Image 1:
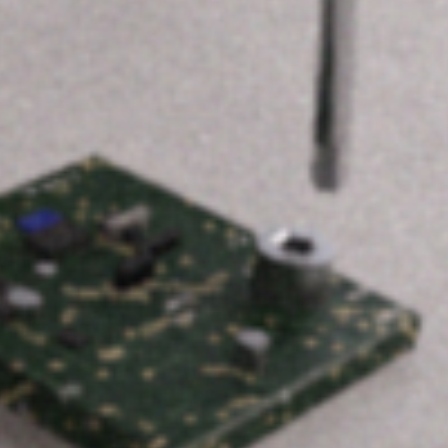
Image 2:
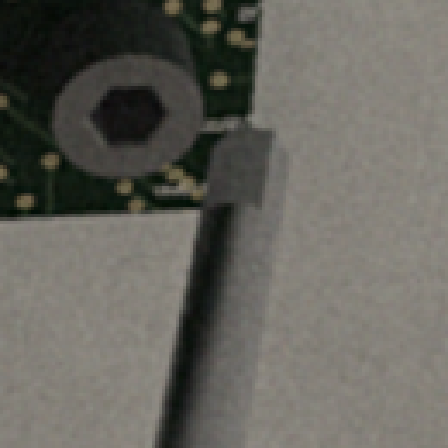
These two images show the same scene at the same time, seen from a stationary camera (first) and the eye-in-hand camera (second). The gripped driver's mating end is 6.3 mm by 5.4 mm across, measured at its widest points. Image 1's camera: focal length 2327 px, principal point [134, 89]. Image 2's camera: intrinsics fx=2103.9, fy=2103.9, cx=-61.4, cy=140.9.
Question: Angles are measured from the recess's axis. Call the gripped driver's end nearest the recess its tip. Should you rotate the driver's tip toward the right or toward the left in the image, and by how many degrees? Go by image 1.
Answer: Toward the left, 5°

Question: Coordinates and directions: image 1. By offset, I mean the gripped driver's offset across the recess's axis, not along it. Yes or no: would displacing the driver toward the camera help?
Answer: Yes

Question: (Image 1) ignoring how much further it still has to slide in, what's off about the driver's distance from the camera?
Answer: it's too far

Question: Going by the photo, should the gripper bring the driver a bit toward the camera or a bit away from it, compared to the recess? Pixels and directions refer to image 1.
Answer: A bit toward the camera, 8.5 mm.

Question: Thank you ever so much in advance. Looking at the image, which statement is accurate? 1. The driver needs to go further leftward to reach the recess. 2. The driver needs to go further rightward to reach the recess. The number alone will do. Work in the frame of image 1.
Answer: 1

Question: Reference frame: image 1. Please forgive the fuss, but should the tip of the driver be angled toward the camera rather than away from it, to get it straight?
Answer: Yes

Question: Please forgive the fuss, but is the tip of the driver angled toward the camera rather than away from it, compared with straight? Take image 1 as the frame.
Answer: No
